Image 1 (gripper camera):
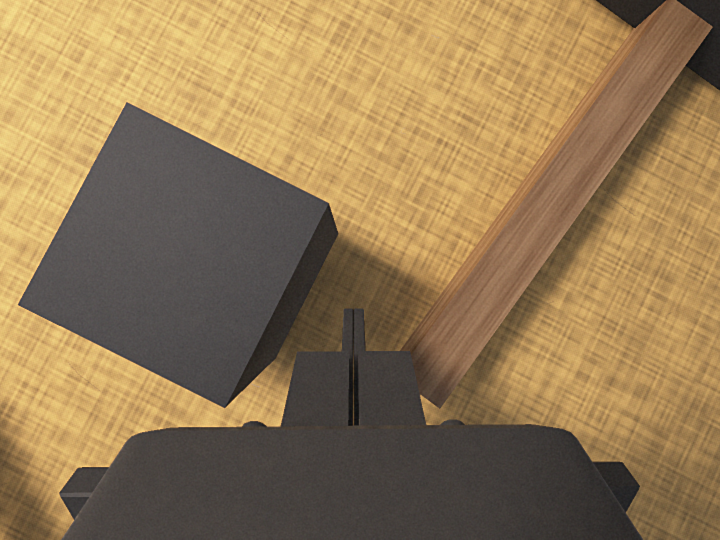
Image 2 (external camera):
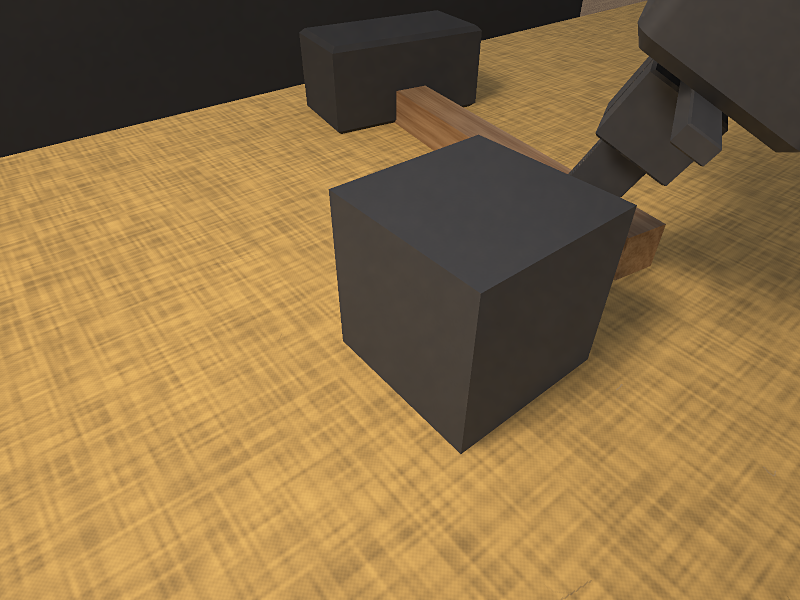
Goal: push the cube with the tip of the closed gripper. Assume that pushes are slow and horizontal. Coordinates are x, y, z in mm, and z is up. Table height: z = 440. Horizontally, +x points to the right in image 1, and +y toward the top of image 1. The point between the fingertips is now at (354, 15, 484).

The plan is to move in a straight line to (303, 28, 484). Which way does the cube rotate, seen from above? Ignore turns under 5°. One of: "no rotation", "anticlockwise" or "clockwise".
clockwise

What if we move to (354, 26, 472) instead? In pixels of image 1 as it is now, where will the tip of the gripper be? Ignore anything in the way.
(353, 298)
